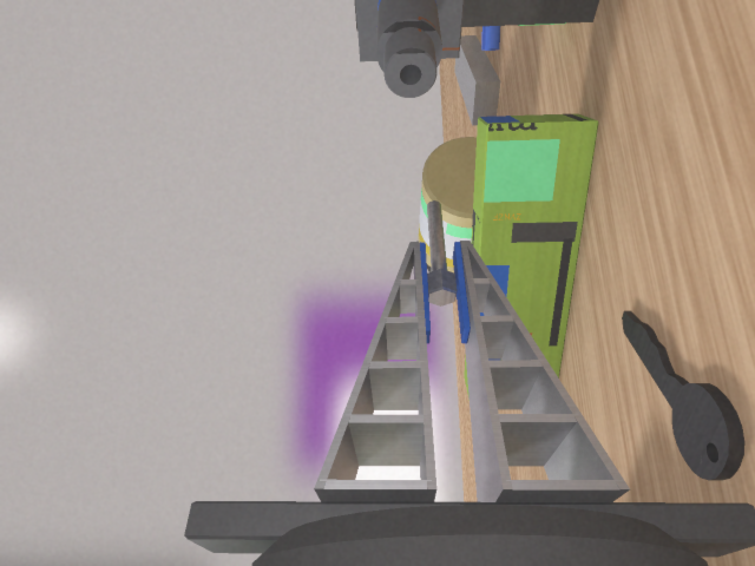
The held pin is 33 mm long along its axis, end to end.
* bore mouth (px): [410, 74]
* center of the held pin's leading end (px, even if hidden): [433, 204]
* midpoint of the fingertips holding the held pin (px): [439, 249]
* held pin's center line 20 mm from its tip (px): [438, 257]
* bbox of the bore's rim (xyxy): [399, 64, 421, 85]
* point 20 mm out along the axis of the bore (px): [413, 123]
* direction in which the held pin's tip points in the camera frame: [0.01, -0.80, 0.60]
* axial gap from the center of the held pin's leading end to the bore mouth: 9.7 mm
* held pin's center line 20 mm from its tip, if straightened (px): [438, 257]

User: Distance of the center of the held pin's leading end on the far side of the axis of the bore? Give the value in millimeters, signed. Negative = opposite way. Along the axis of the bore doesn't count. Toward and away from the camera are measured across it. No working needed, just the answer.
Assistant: 35.0

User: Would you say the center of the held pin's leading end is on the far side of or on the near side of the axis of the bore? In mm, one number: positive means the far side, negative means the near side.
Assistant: 35.0
